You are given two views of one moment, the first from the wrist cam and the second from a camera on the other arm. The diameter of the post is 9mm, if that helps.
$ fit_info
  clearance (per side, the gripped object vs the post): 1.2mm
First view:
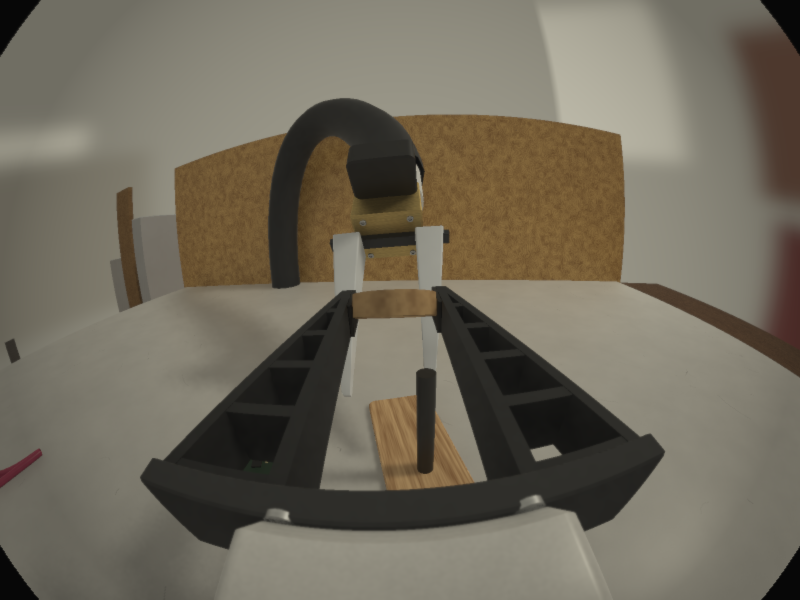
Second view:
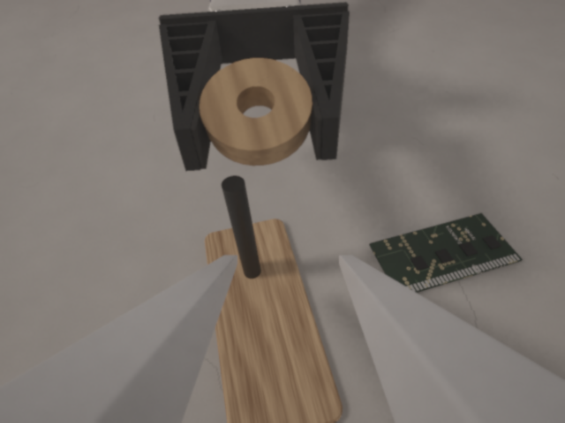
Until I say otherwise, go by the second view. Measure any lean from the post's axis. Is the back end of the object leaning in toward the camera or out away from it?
toward

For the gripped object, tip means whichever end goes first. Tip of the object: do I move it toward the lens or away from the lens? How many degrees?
Toward the lens, 19.6°

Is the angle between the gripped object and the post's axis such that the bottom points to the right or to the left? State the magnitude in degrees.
2.8 degrees right

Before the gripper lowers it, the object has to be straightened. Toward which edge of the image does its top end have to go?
Right
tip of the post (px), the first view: (426, 373)
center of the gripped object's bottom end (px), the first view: (395, 317)
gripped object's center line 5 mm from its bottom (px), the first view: (394, 304)
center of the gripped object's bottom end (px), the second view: (258, 120)
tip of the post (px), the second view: (233, 183)
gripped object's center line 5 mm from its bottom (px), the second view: (257, 110)
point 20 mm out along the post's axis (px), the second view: (223, 140)
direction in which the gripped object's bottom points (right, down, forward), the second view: [0.02, 0.36, 0.93]
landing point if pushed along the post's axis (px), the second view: (266, 180)
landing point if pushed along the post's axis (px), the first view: (397, 374)
